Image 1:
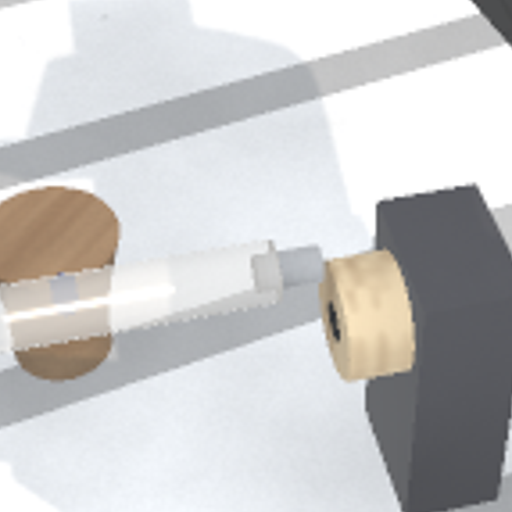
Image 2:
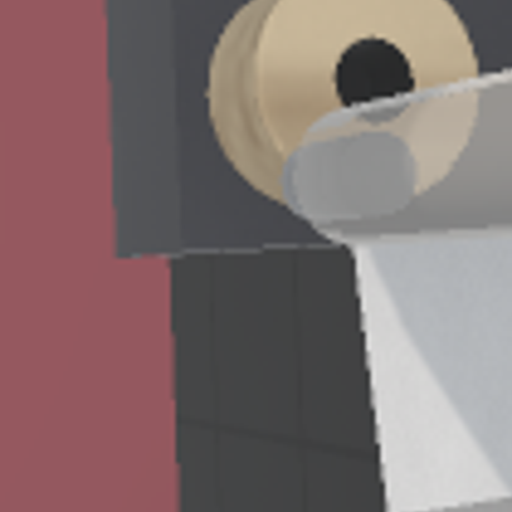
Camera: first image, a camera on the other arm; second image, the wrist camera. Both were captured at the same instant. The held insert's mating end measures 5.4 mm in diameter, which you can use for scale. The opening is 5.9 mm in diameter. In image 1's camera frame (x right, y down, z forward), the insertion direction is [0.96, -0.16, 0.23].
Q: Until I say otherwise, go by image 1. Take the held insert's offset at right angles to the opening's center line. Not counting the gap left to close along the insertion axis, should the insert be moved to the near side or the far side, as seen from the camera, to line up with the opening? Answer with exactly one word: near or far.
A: near
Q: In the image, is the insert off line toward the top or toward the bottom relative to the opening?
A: Toward the top
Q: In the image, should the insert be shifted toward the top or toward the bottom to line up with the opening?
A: Toward the bottom
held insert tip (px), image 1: (320, 262)
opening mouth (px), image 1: (333, 321)
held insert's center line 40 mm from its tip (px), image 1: (39, 312)
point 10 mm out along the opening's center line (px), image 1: (265, 334)
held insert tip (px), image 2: (316, 182)
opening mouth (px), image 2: (374, 80)
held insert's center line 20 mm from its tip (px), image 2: (460, 161)
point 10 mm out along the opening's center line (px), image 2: (442, 61)
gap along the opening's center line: 0.2 mm
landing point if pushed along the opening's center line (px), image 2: (315, 182)
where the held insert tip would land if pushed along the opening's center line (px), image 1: (321, 262)
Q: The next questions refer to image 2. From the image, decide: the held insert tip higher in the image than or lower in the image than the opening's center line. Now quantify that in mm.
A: lower, 6.1 mm
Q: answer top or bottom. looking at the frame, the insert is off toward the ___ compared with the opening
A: bottom
